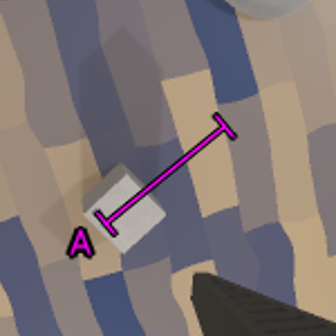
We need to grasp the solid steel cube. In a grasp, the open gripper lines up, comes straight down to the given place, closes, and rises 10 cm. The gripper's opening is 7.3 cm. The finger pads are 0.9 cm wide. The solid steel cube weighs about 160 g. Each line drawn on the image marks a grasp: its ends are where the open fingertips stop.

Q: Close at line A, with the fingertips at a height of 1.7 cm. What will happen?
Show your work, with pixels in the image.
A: Open fingertips: (105, 223) and (224, 126)
Way in: a finger hits the solid steel cube at (96, 227).
Answer: A finger hits the solid steel cube on the way in.
